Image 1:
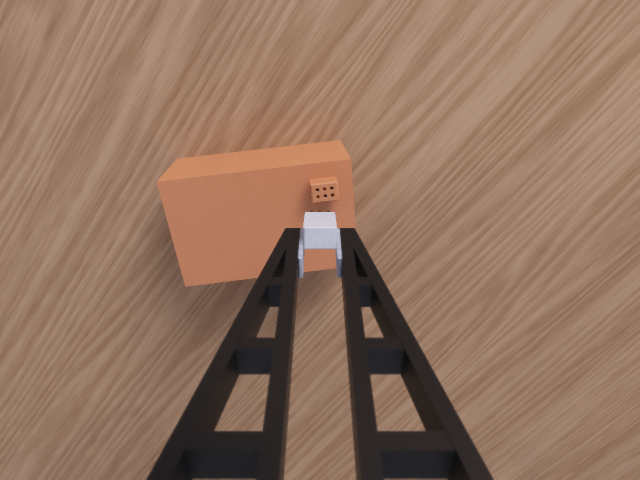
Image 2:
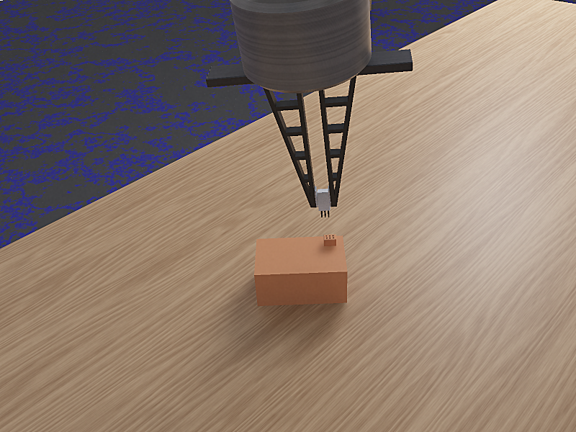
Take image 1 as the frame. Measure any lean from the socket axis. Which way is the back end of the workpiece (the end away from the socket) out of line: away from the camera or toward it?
Toward it
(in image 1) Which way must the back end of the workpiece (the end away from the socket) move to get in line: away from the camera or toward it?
Away from the camera
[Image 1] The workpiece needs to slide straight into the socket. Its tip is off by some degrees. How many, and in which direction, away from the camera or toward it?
8 degrees, away from the camera.
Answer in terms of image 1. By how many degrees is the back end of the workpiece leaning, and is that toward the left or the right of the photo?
3°, toward the left.
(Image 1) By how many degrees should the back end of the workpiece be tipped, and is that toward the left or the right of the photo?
3°, toward the right.
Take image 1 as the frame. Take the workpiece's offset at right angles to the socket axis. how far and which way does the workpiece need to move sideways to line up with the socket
3.3 mm right
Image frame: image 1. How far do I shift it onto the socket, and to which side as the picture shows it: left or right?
3.3 mm to the right
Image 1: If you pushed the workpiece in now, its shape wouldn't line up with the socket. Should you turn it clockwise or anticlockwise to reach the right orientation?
Turn it anticlockwise.
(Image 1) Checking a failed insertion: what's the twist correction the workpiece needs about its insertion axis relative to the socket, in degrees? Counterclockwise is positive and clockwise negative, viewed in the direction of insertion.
6°
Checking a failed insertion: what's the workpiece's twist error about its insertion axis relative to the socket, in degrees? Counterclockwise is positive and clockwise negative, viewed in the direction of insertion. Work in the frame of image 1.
-6°
